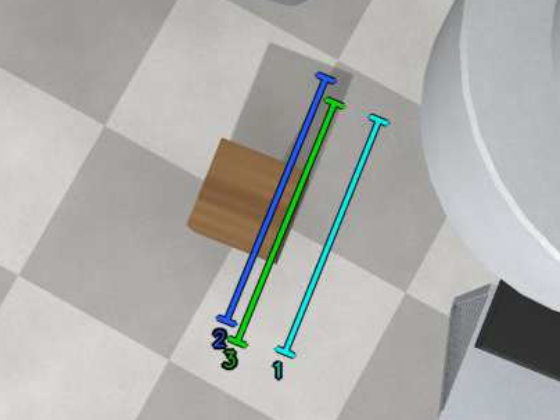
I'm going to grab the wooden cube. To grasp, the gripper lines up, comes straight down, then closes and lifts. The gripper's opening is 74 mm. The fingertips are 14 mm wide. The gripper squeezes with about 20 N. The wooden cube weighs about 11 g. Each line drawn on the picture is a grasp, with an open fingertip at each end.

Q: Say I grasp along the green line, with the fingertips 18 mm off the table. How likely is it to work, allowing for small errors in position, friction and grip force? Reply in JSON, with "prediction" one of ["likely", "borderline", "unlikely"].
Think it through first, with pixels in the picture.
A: Open fingertips: [237, 341] and [334, 102]
Way in: clear.
The fingers overlap it by 9 mm from their tips.
Width at the pads: 26 mm
Once gripped, the pads press on it head-on.
Weight: about 11 g
Center of mass: [250, 203], 11 mm horizontally from the middle of where it's gripped
The pads can hold that.
Answer: {"prediction": "likely"}
